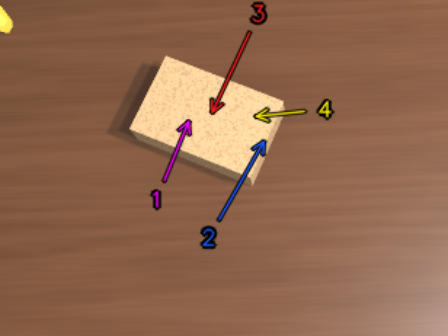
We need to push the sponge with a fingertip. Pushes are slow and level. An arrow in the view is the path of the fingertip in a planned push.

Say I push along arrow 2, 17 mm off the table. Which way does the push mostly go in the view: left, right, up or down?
up

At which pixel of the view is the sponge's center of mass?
(209, 121)

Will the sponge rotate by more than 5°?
Yes
